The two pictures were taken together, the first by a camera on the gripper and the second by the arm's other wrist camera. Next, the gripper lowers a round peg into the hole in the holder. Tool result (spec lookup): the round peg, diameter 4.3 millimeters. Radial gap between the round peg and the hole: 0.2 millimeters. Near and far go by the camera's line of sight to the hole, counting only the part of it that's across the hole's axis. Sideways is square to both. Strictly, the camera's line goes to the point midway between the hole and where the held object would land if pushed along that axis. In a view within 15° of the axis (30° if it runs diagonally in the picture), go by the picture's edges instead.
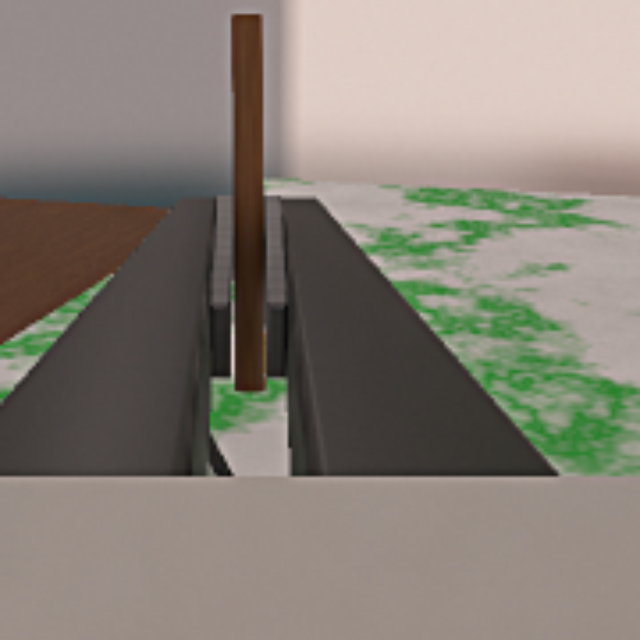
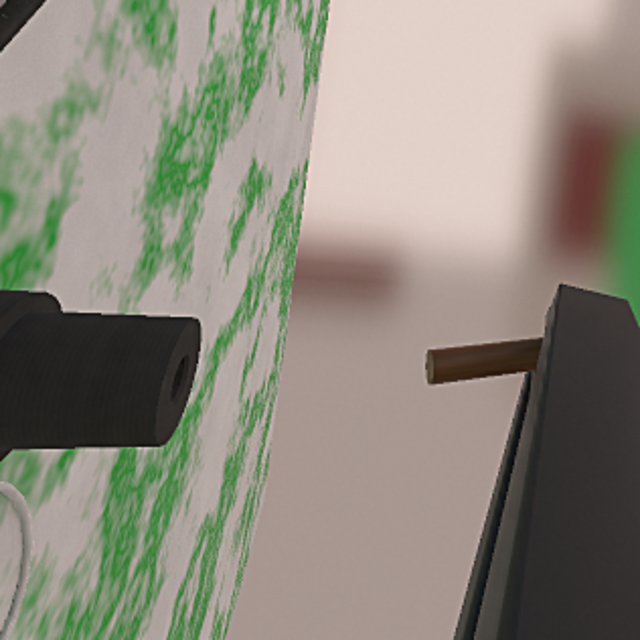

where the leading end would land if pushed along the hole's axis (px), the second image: x=177, y=362
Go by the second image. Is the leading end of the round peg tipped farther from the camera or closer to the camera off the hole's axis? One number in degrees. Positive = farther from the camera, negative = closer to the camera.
-5
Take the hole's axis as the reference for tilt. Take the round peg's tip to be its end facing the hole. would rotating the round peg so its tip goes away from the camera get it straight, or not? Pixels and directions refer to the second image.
yes
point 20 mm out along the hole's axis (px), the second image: x=363, y=381
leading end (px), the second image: x=429, y=367
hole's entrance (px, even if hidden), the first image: x=276, y=569
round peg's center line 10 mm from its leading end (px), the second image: x=503, y=358
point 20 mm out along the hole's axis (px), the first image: x=277, y=438
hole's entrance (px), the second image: x=180, y=379
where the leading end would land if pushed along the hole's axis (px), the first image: x=250, y=572
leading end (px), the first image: x=250, y=389
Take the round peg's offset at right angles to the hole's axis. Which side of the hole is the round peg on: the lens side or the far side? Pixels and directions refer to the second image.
the lens side
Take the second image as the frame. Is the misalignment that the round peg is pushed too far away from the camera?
No
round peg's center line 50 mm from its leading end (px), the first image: x=246, y=26
